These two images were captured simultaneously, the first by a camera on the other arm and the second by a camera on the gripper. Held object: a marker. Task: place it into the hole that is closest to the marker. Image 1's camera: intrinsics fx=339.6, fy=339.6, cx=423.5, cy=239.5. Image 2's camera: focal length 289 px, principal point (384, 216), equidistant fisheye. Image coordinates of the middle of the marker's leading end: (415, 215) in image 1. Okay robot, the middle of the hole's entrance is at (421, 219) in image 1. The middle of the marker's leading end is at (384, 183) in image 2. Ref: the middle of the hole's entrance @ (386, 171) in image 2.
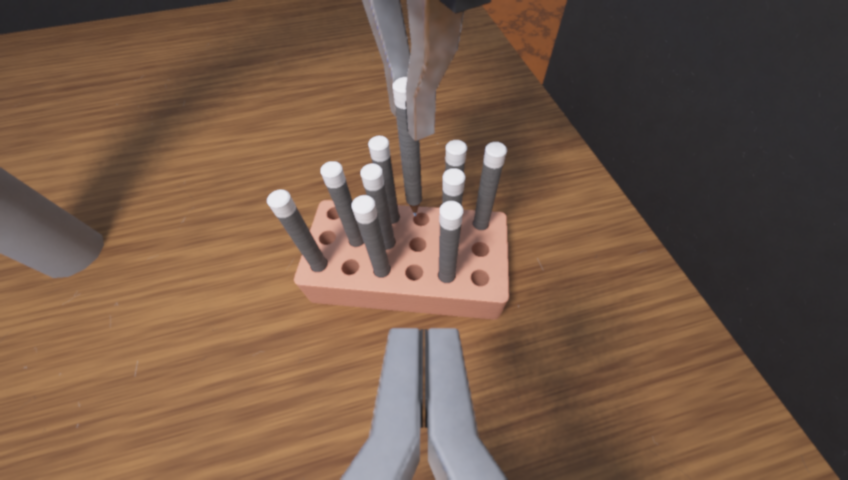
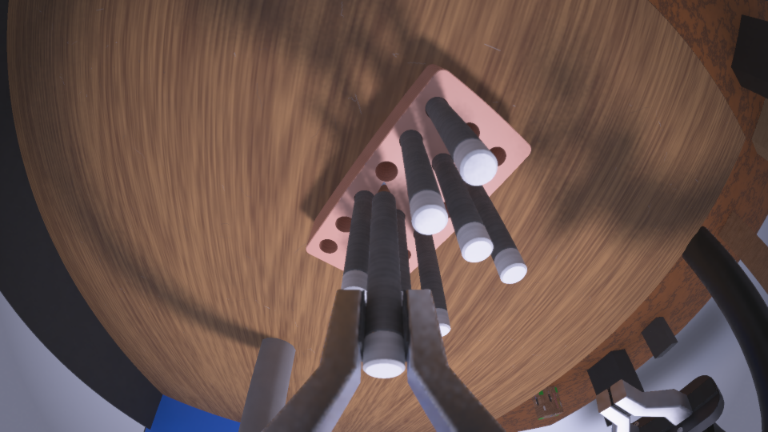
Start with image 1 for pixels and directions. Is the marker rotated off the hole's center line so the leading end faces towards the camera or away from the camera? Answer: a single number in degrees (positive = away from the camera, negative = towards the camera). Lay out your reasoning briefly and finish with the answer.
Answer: Leading end at (415, 215)
50 mm back along its center line: (412, 175)
If it were straight, that would be at (412, 175)
The difference has a component of 0.0 px away from the camera
At about 1.0 px/mm, that's 0.0 / 1.0 = 0.0 mm
Its tail end leans asin(0.0 / 50) = 0° that way
So: 0
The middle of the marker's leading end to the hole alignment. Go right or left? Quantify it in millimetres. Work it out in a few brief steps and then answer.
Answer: Leading end at (415, 215), hole at (421, 219)
Gap along the axis ≈ 7.3 mm
Pushed straight in, it lands at (415, 220)
Its miss has a component of 5.6 px left
Scale that way ≈ 1.13 px/mm
Offset = 5.6 / 1.13 = 5.0 mm
So: Right, 5.0 mm
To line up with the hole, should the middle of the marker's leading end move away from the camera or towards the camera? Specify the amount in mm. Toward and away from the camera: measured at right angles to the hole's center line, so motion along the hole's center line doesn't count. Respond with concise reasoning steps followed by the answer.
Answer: Image 1: leading end at (415, 215), hole at (421, 219)
Image 2: leading end at (384, 183), hole at (386, 171)
Let g be the gap along the axis, d the offset away from image 1's camera, and s the offset to the right in image 1
s ≈ -5.0 mm
In image 1 it looks 3.8 mm out along the axis: 0.58 g + 0.81 d + 0.01 s = 3.8
In image 2 it looks 7.3 mm out along the axis: 0.43 g - 0.41 d - 0.8 s = 7.3
Solving: g = 7.3 mm, d = -0.4 mm
So: Away, 0.4 mm
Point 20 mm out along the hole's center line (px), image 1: (420, 205)
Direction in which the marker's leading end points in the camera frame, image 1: [0.03, 0.53, 0.85]
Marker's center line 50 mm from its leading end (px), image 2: (384, 230)
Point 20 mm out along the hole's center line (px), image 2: (386, 186)
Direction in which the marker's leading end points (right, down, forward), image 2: [0.00, -0.56, 0.83]
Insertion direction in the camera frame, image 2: [0.00, -0.56, 0.83]
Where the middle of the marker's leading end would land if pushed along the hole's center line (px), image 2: (384, 177)
